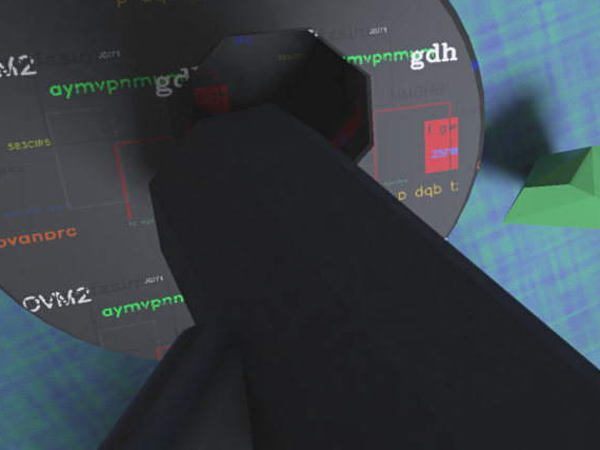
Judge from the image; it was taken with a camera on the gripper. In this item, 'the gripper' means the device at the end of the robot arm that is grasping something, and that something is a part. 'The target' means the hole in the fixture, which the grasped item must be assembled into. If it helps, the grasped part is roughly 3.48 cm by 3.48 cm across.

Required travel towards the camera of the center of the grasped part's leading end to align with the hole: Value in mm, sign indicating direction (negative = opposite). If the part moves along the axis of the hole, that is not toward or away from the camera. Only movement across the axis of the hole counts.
9.2
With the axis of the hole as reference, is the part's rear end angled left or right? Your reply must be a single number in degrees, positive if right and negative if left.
18
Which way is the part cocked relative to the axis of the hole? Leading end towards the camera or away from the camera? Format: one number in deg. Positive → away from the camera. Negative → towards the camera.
1
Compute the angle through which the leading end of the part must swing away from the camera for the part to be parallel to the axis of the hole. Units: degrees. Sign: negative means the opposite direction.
-1
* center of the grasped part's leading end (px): (246, 190)
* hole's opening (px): (276, 123)
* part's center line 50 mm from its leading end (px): (360, 335)
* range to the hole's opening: 14.7 cm
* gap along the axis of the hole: 11.3 mm
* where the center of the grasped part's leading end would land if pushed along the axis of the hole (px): (246, 164)
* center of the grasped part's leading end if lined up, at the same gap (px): (279, 145)
